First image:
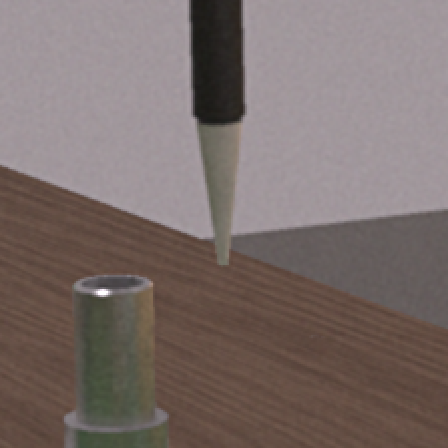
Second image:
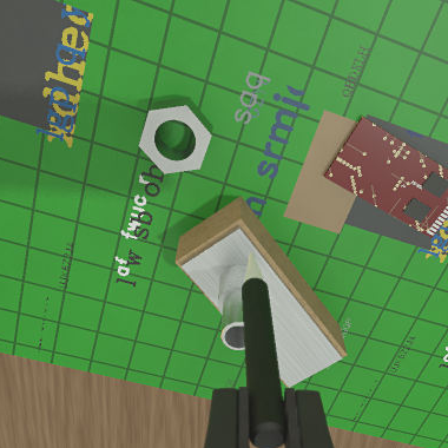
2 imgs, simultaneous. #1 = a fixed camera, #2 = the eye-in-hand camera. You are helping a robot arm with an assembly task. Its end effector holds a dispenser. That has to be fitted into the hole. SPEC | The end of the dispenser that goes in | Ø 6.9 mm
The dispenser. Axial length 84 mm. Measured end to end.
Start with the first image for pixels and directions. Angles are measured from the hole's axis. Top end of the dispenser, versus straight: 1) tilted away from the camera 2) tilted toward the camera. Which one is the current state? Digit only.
2
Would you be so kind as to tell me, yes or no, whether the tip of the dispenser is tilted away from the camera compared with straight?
Yes
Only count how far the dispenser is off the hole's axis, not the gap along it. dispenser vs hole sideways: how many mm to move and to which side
17.2 mm, left
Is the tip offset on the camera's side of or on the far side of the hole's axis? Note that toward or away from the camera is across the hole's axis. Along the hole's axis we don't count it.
Camera's side
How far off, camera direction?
37.0 mm too close to the camera.
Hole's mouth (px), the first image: (112, 282)
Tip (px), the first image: (223, 264)
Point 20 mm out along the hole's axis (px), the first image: (110, 161)
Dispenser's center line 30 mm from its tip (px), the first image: (217, 65)
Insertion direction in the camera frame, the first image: [0.01, 0.99, 0.14]
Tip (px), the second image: (251, 254)
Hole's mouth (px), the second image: (238, 337)
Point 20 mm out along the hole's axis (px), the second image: (238, 370)
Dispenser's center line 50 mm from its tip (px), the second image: (259, 343)
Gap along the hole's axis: 10.4 mm
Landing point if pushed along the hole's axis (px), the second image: (251, 240)
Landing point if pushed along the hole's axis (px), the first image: (224, 332)
